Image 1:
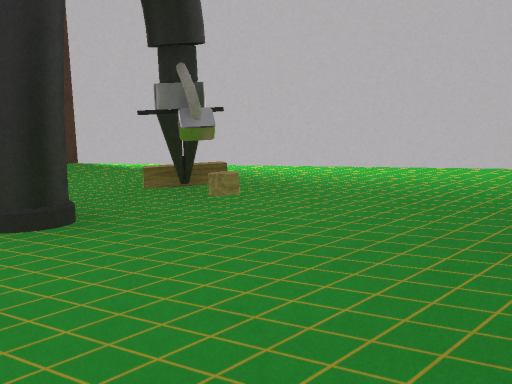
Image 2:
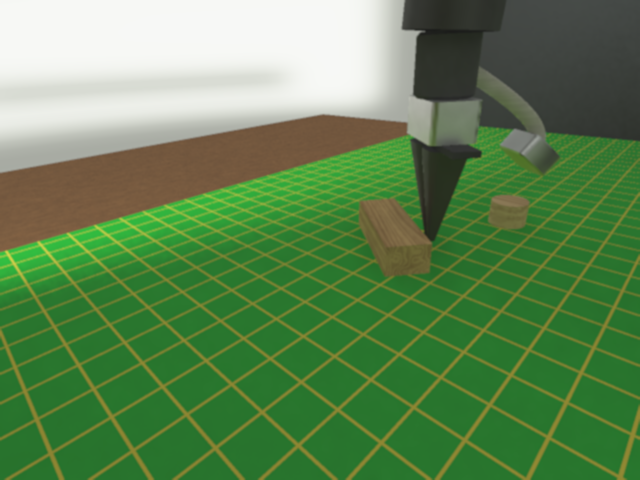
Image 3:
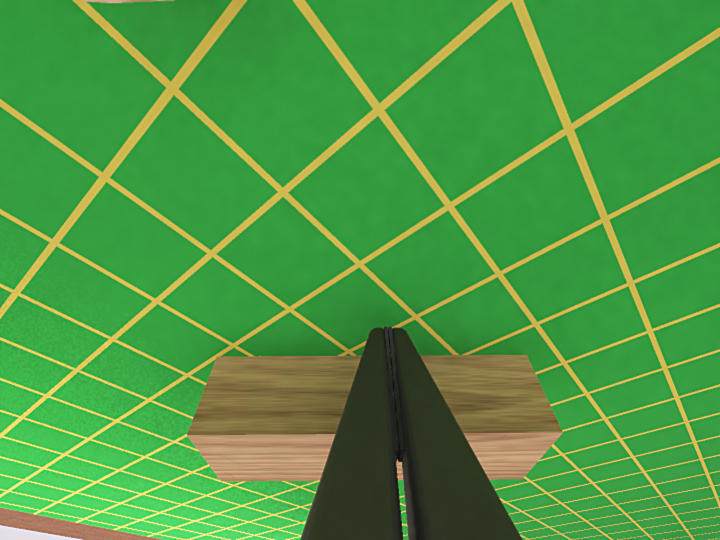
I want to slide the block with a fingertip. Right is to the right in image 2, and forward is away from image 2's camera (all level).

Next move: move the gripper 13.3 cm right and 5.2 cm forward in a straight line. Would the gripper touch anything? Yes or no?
Yes
